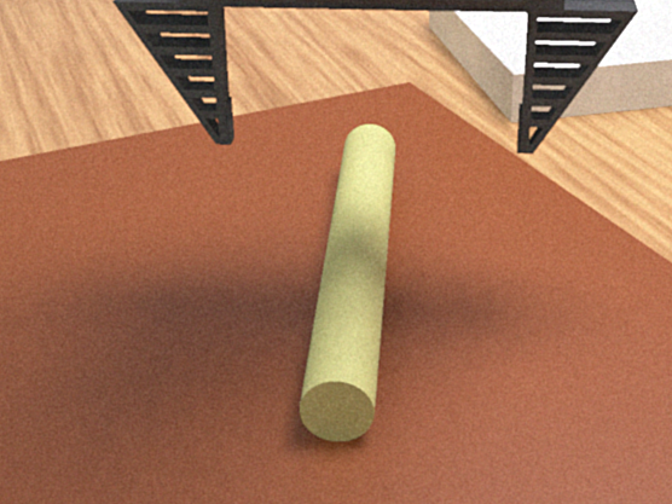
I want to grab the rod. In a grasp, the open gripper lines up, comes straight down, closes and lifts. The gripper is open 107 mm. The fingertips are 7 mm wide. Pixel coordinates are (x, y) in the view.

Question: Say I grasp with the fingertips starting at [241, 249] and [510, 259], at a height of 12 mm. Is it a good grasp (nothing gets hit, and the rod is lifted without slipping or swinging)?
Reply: Yes.
